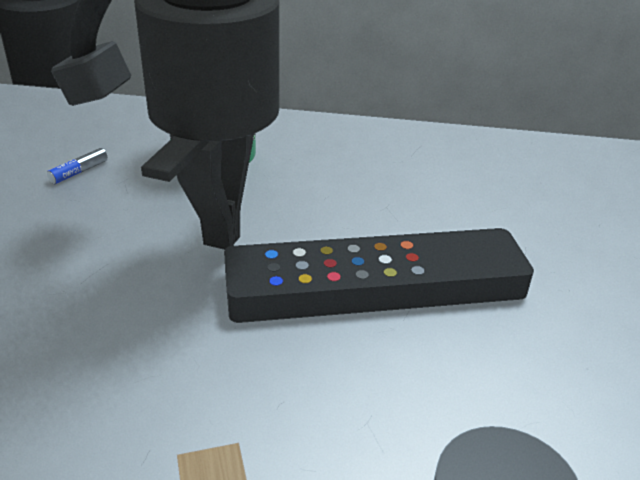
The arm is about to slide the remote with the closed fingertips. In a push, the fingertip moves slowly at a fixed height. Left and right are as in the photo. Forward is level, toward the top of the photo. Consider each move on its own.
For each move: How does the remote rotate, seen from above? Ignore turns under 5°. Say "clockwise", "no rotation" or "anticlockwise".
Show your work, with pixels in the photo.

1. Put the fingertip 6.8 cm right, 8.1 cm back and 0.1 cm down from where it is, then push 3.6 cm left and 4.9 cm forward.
Center of mass: (377, 272)
Path: (335, 338) to (271, 277)
Looking along the push, its line passes 5.1 cm left of the center of mass.
Pushing on the left turns it clockwise.
Answer: clockwise

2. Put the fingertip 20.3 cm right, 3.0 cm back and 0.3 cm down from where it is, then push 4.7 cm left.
Center of mass: (377, 272)
Path: (563, 284) to (484, 282)
Looking along the push, its line passes 0.1 cm left of the center of mass.
That leaves almost no lever to turn it.
Answer: no rotation

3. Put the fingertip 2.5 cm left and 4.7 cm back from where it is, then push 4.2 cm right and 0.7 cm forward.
Center of mass: (377, 272)
Path: (168, 289) to (243, 284)
Looking along the push, its line passes 0.1 cm left of the center of mass.
That leaves almost no lever to turn it.
Answer: no rotation
